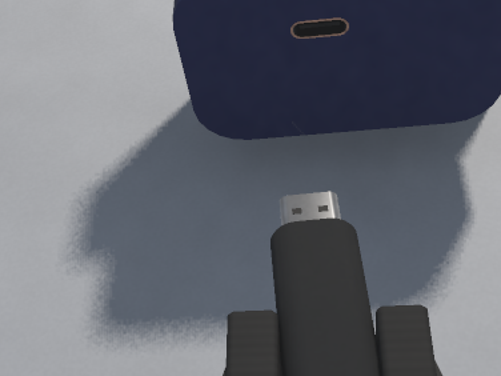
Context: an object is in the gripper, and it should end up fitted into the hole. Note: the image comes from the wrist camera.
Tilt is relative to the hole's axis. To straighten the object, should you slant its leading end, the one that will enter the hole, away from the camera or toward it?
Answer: toward

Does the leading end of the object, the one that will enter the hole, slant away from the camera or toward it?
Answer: away

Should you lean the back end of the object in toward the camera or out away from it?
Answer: away

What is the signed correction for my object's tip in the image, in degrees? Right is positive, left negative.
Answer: 4°

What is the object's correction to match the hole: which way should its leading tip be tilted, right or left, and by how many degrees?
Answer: Right, 4 degrees

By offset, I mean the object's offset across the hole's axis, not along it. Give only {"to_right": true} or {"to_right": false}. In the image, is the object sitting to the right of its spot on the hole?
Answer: {"to_right": false}

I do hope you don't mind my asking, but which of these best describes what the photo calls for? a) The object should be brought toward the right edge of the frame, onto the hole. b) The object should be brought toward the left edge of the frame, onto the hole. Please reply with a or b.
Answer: a

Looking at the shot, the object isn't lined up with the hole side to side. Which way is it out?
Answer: Left

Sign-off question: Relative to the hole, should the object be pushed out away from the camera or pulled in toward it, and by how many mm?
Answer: In toward the camera, 2.6 mm

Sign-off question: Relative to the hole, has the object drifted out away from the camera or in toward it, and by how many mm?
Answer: Out away from the camera, 2.6 mm
